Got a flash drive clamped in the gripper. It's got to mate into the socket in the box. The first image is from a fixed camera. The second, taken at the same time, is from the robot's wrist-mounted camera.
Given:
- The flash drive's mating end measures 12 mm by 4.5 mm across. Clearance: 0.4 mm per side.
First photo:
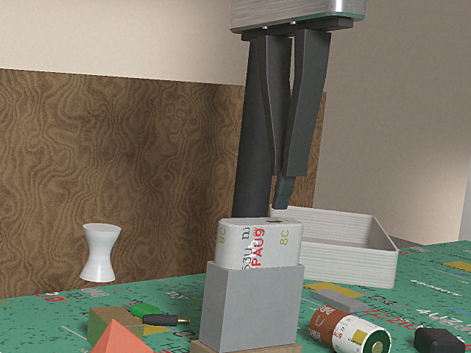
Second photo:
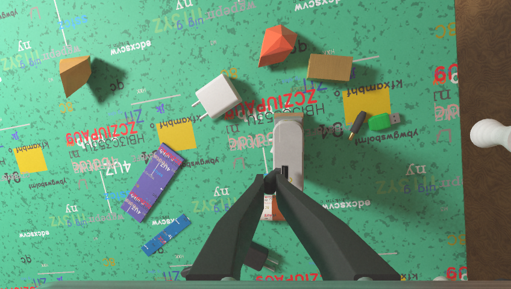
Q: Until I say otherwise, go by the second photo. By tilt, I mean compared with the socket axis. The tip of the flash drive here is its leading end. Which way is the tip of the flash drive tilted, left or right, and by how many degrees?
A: Right, 10.7 degrees
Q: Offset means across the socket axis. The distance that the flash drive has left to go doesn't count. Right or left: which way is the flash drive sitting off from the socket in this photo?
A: left
